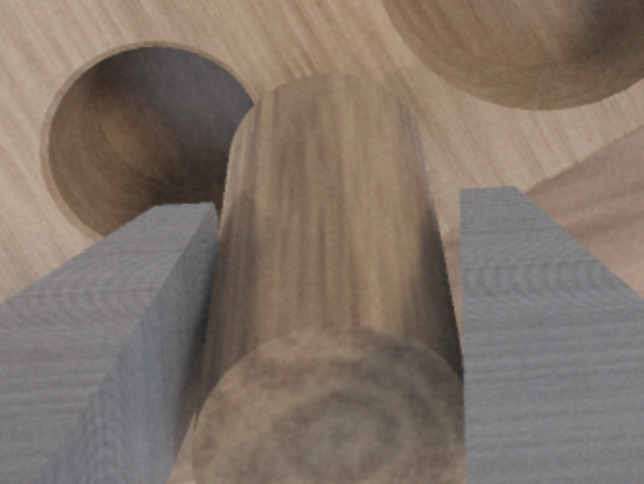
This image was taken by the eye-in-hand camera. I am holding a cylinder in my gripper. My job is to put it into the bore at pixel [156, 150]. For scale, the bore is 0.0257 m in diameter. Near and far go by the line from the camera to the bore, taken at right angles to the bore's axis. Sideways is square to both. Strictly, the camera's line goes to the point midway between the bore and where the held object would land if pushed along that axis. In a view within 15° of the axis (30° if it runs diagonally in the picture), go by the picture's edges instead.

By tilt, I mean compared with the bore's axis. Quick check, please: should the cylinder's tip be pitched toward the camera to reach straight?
No

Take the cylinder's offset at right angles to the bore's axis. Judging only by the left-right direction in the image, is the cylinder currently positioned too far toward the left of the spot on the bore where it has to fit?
No

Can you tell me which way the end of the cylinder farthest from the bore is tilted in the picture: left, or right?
Right

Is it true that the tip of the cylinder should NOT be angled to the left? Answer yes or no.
yes

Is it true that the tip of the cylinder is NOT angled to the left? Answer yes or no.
no
